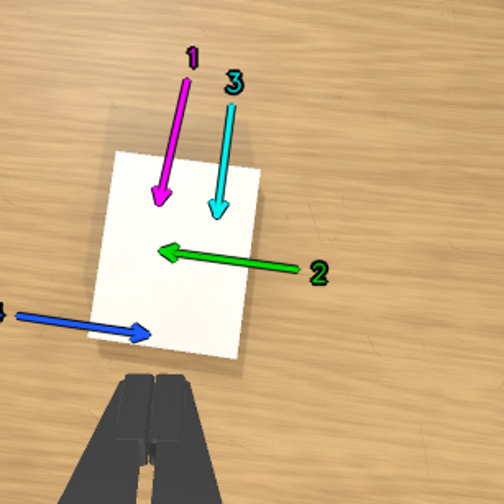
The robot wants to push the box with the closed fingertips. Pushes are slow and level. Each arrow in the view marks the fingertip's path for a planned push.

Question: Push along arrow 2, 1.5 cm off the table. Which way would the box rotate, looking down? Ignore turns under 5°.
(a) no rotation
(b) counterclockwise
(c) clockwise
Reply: a
